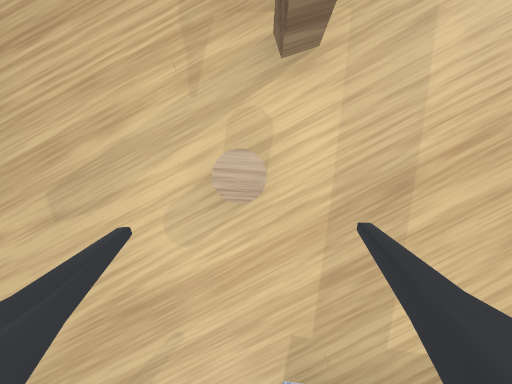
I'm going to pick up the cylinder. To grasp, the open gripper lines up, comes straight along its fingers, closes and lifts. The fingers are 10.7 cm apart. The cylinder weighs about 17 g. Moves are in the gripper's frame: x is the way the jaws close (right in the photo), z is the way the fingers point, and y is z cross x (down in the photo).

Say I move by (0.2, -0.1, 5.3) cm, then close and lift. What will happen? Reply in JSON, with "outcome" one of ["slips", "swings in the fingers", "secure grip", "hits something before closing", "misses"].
{"outcome": "secure grip"}
